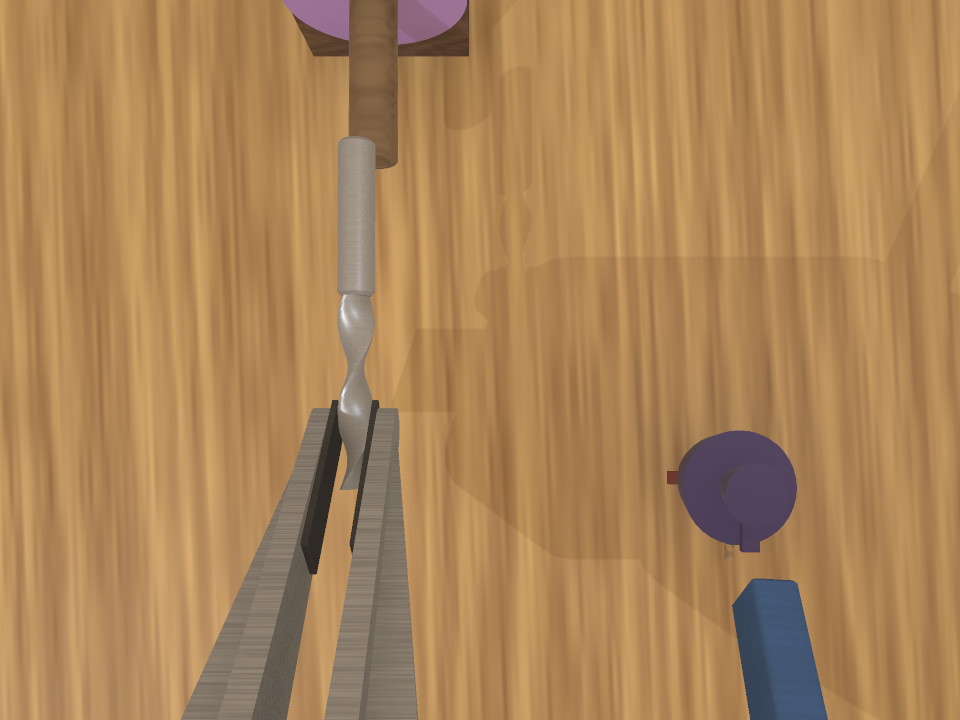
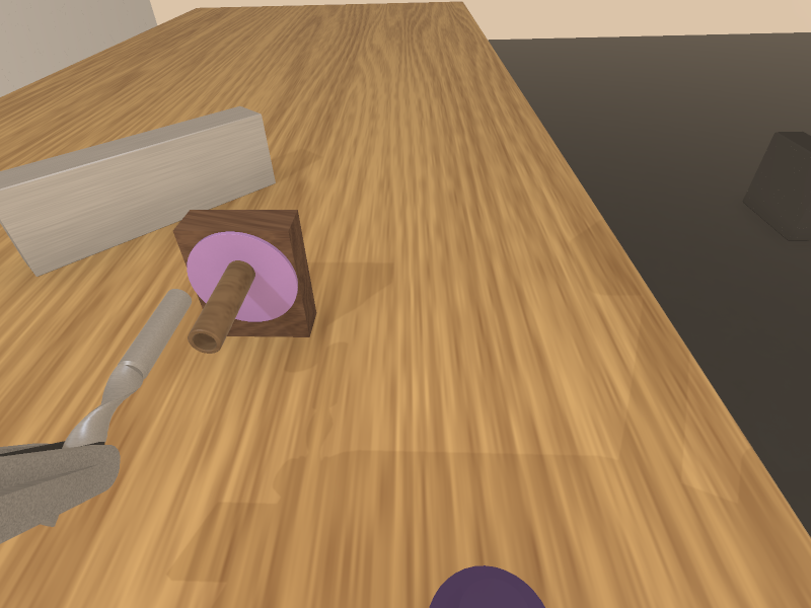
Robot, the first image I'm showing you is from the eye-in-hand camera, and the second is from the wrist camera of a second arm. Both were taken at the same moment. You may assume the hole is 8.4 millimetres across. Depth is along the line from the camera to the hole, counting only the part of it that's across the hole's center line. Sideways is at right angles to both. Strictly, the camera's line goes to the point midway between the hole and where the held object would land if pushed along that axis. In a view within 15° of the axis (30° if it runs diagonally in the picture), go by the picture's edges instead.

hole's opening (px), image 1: [373, 162]
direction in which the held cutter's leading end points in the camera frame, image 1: [0.00, -1.00, 0.02]
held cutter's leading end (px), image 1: [356, 141]
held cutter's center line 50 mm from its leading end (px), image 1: [355, 377]
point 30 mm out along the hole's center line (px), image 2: [168, 409]
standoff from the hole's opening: 2.9 mm
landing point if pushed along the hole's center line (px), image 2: [183, 291]
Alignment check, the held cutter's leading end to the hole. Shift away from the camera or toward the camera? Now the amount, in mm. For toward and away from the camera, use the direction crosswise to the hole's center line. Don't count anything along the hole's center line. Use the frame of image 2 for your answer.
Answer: away, 18.6 mm
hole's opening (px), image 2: [204, 342]
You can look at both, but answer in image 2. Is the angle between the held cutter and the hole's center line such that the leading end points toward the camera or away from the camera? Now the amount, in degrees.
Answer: 0 degrees
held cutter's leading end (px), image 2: [180, 296]
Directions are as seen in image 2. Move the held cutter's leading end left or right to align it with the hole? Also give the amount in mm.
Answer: right, 13.9 mm
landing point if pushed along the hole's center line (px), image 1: [356, 127]
